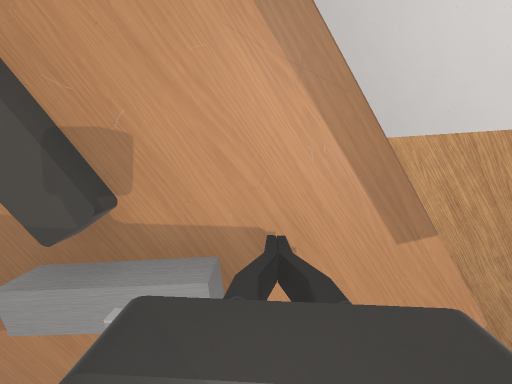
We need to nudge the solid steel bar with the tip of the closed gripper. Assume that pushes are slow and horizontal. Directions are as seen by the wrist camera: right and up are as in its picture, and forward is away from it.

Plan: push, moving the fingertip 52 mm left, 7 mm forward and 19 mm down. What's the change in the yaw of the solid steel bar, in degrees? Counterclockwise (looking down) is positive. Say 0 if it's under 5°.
0

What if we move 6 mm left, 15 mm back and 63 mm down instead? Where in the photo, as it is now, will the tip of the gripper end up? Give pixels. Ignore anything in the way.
[268, 361]

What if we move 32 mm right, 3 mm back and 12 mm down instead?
[324, 269]

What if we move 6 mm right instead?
[284, 249]

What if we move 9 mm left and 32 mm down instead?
[261, 297]

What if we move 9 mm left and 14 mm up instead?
[261, 228]
